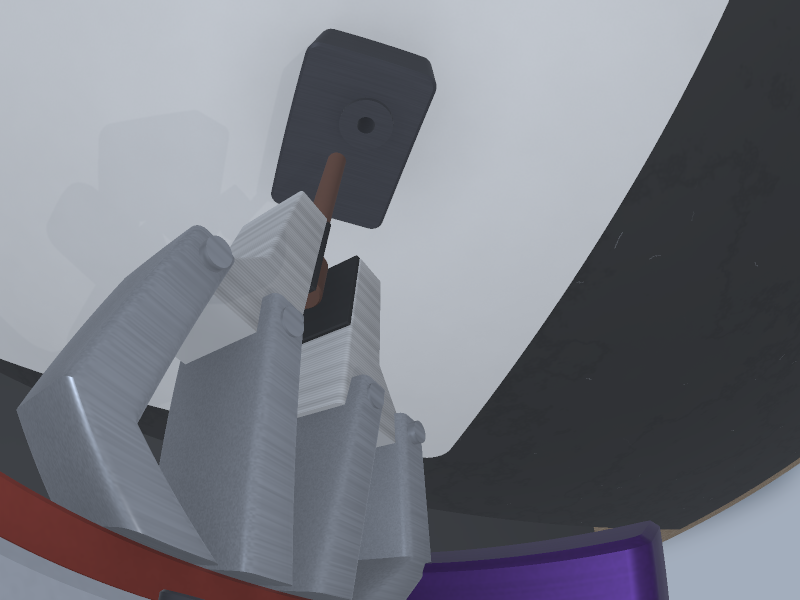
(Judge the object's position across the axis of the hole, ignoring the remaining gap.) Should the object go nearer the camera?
Yes
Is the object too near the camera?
No
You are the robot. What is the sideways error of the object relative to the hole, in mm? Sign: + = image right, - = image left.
-6.1 mm
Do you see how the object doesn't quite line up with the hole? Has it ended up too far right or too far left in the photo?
It's ended up too far left.
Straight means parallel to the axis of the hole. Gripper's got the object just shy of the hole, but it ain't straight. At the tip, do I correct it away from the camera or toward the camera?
Away
